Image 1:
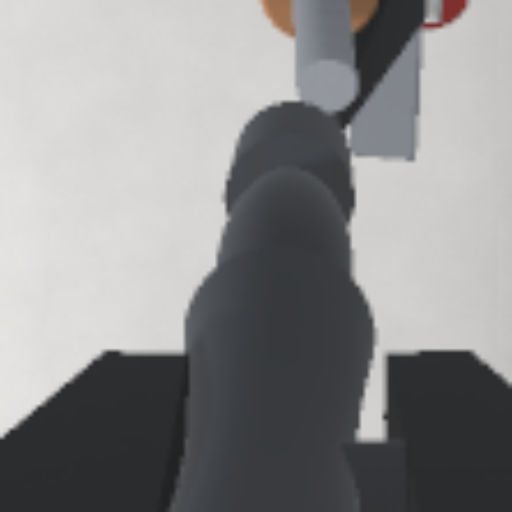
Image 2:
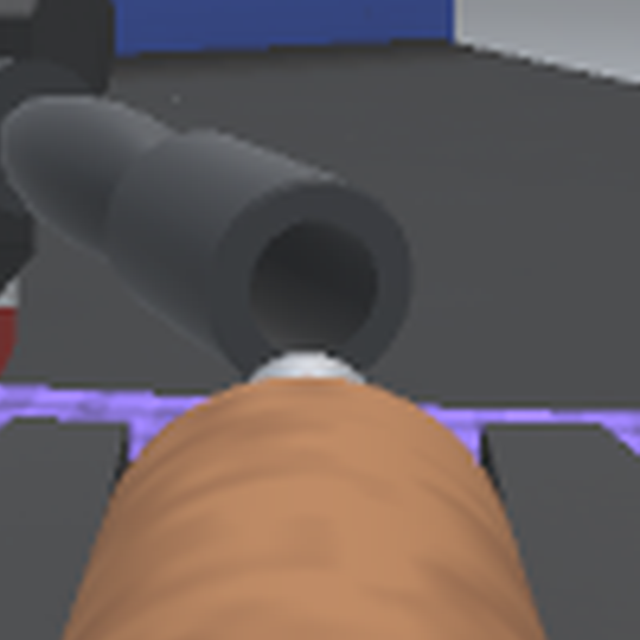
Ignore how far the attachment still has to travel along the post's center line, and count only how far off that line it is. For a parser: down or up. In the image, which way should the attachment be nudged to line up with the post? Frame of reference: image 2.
down
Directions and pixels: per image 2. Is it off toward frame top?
Yes
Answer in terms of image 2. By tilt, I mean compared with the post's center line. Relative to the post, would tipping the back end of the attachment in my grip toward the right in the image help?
Yes
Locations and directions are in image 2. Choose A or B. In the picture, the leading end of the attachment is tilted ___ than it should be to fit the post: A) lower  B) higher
A
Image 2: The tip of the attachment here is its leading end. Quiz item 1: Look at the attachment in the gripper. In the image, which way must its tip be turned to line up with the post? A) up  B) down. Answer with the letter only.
A
